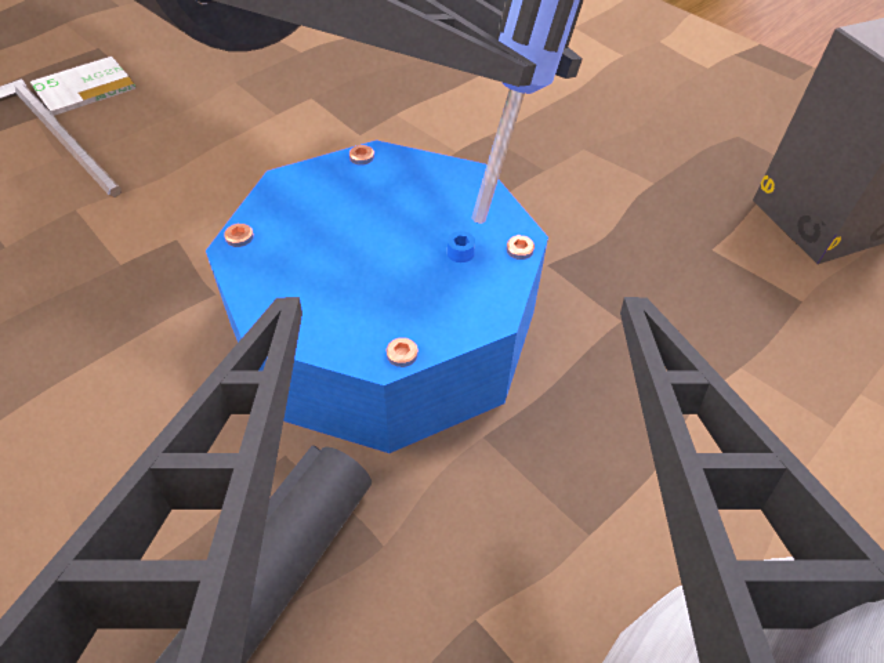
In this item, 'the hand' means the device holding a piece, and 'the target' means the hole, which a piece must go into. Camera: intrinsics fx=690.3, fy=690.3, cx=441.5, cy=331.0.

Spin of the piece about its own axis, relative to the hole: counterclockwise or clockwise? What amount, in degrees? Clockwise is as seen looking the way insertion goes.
Can't tell exactly from this view: probably between 7° clockwise and 26° counterclockwise. I'd look again from closer, or from another side.
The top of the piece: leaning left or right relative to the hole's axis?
Right
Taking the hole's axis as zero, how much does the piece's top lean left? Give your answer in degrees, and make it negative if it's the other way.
-11
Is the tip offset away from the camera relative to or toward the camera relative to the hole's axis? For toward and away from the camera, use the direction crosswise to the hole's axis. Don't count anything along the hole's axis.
Away
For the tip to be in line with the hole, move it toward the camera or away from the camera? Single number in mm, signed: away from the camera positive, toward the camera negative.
-1.0
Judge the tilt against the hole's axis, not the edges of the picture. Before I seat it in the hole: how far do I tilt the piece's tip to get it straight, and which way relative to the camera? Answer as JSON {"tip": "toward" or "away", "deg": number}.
{"tip": "away", "deg": 14}
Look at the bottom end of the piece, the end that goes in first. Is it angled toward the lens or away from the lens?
toward
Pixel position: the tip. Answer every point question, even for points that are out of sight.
(478, 220)
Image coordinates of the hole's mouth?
(461, 240)
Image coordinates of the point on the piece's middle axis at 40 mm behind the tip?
(528, 53)
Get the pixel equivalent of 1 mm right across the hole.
4.1
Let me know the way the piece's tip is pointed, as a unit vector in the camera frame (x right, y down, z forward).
[-0.23, 0.76, 0.60]
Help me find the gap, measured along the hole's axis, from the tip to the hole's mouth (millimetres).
6.0 mm
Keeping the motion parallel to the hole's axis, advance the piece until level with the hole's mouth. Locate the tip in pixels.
(476, 238)
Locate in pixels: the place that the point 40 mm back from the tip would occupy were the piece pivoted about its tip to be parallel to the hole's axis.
(490, 66)
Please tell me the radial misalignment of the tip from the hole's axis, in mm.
3.9 mm
